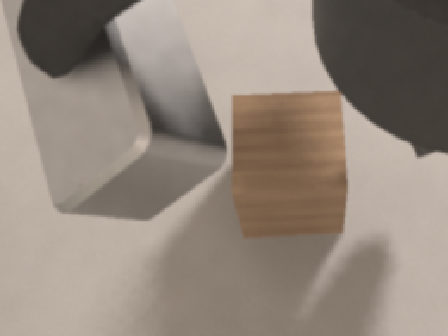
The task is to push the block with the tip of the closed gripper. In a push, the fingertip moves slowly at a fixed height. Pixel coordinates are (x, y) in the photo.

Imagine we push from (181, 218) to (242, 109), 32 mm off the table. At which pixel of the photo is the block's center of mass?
(290, 167)

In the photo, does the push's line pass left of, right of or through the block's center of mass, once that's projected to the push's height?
Left of it

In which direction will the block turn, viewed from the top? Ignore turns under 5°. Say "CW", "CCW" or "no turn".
CW
